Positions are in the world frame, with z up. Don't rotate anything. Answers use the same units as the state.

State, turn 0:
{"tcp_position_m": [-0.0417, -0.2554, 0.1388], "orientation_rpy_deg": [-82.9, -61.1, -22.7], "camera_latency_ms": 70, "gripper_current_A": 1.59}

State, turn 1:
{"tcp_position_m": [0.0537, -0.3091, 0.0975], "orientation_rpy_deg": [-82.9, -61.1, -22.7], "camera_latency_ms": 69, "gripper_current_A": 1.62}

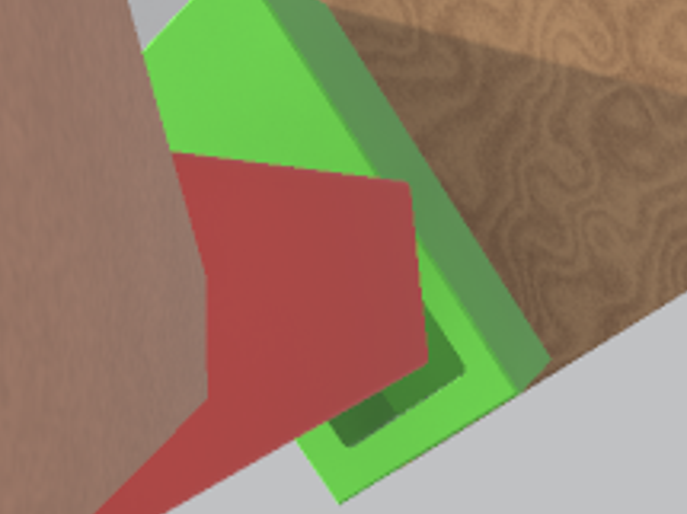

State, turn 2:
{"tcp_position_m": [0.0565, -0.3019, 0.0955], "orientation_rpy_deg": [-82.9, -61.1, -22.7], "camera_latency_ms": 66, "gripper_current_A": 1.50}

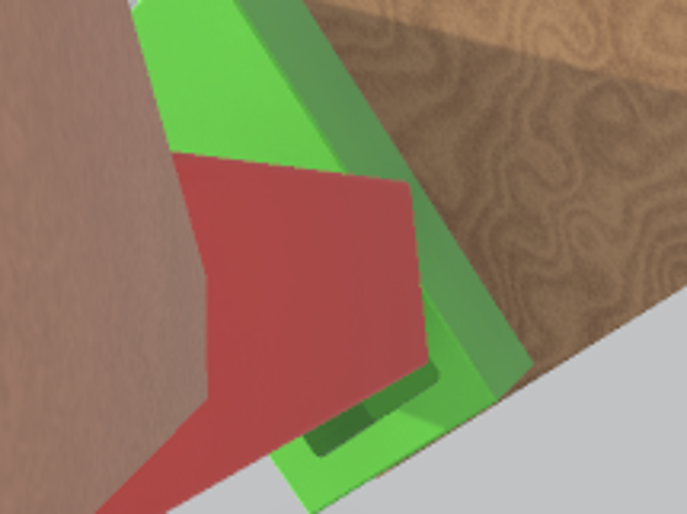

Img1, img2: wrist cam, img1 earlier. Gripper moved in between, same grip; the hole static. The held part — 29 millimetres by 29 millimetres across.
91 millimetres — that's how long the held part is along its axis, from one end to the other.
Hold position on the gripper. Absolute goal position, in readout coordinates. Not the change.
[0.0565, -0.3019, 0.0955]
